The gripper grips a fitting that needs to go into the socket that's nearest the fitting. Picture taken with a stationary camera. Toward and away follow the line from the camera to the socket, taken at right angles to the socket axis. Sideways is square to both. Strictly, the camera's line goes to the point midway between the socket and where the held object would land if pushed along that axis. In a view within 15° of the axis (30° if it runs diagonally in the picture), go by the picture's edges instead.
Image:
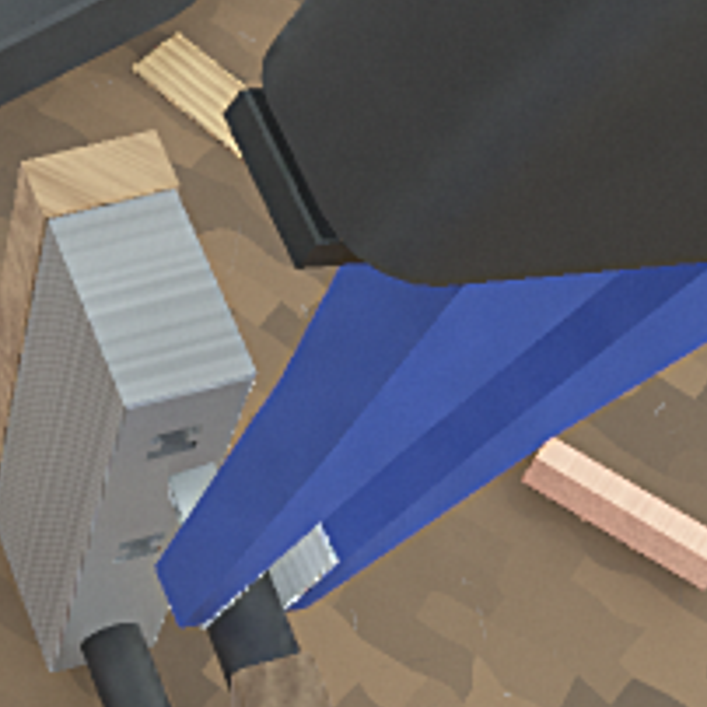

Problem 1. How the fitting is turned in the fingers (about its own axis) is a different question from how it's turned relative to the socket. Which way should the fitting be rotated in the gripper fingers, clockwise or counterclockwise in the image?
Clockwise
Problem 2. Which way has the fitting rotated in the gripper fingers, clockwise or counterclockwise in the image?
Counterclockwise
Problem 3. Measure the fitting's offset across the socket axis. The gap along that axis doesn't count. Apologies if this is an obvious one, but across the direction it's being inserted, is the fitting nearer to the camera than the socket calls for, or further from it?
nearer
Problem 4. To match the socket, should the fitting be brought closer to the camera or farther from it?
Farther
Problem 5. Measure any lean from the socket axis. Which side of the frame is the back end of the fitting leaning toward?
Left
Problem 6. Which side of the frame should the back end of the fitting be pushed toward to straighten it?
Right
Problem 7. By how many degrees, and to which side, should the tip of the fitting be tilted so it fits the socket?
1.5° to the left
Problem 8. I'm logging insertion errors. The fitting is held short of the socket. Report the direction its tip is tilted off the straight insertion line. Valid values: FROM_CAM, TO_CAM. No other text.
FROM_CAM
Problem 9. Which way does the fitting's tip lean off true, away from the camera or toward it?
Away
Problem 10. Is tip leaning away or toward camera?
away
